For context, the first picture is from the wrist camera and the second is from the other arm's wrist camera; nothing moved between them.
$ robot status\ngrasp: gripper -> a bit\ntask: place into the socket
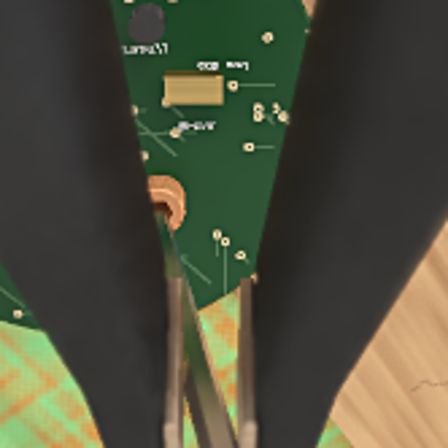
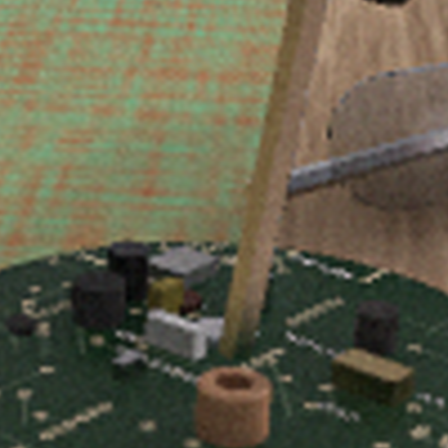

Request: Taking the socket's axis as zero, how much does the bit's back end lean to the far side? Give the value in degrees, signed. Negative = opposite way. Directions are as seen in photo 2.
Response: -6
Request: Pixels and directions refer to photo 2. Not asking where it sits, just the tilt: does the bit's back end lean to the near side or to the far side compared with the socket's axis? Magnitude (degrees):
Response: Near side, 6 deg
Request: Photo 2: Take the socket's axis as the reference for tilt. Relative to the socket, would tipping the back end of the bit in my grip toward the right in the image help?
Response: No
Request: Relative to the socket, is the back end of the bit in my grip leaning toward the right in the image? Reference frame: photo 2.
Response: Yes
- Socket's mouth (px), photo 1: [158, 213]
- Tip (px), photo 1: [156, 222]
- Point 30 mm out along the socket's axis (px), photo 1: [148, 299]
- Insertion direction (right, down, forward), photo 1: [-0.04, -0.62, 0.78]
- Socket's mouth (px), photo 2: [234, 381]
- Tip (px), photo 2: [235, 353]
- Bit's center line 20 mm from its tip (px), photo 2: [266, 204]
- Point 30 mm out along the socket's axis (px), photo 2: [247, 143]
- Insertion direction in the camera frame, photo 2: [-0.04, 0.90, 0.42]
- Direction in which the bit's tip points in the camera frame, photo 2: [-0.16, 0.84, 0.51]
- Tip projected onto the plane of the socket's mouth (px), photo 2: [233, 381]
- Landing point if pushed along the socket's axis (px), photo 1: [157, 212]
